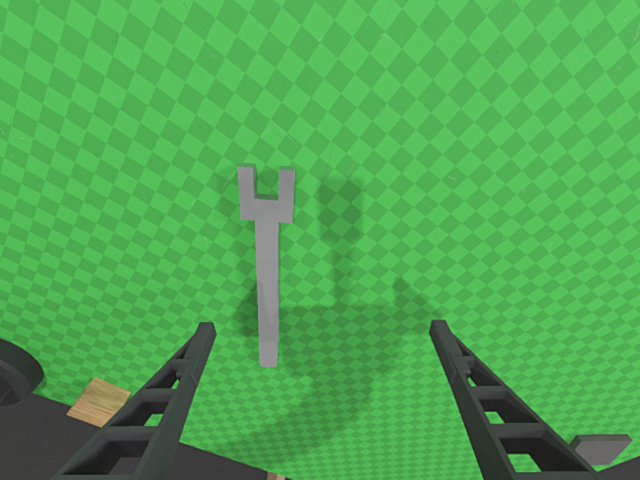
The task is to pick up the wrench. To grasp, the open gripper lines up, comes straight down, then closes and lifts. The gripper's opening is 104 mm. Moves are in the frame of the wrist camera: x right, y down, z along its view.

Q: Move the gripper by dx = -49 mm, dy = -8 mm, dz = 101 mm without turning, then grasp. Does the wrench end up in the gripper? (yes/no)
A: yes

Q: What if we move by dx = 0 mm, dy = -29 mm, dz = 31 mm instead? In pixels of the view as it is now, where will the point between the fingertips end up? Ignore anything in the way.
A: (322, 262)

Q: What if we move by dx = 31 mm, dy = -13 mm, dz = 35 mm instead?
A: (372, 288)

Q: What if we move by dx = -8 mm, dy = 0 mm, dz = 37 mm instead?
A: (308, 309)

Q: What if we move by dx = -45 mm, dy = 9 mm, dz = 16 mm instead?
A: (238, 336)
